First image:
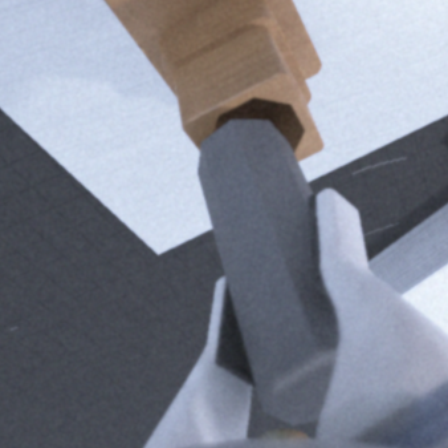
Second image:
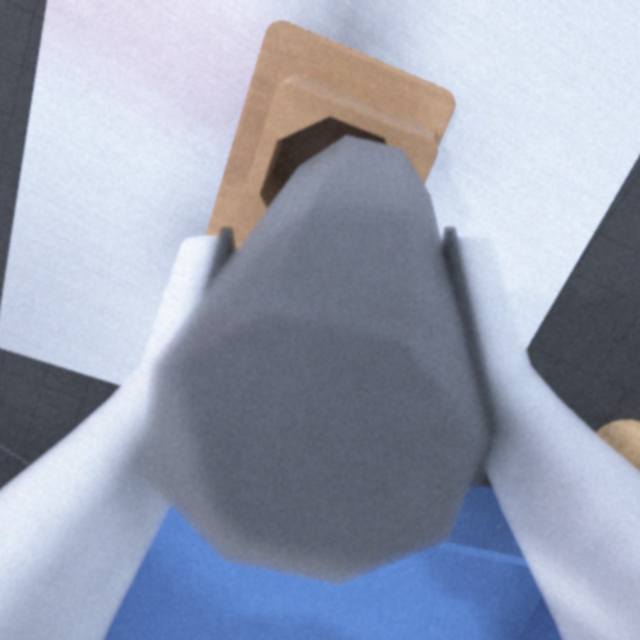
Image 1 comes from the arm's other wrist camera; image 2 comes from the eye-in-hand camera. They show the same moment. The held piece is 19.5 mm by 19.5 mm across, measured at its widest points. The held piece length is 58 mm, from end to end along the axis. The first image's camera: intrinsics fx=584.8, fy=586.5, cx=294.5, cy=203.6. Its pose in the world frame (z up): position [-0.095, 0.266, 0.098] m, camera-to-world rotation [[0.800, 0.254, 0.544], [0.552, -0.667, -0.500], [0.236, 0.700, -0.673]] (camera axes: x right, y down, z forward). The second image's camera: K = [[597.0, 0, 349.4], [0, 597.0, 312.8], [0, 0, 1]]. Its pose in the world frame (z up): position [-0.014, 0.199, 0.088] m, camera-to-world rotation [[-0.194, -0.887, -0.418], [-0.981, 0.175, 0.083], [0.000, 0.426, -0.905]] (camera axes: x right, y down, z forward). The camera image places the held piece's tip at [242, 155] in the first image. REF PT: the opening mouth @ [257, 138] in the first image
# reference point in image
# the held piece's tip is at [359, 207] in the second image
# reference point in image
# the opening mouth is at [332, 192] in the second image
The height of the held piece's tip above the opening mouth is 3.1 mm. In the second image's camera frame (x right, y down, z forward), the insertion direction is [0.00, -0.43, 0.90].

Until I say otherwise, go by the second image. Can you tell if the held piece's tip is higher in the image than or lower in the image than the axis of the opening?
Lower
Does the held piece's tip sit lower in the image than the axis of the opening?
Yes
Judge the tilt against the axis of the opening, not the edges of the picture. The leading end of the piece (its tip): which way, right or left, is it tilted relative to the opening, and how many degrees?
Right, 4°
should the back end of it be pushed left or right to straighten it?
right
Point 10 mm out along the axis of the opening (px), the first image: [266, 168]
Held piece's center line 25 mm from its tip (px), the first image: [272, 235]
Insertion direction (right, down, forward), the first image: [-0.24, -0.70, 0.67]
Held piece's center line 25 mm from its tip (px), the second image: [347, 267]
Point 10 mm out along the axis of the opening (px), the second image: [330, 210]
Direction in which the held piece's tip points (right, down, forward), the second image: [0.07, -0.42, 0.91]
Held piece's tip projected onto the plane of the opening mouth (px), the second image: [359, 202]
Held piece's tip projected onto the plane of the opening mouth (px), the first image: [240, 147]
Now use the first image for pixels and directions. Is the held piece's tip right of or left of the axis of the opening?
Left
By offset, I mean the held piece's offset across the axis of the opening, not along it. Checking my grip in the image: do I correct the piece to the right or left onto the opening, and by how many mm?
Right, 4 mm
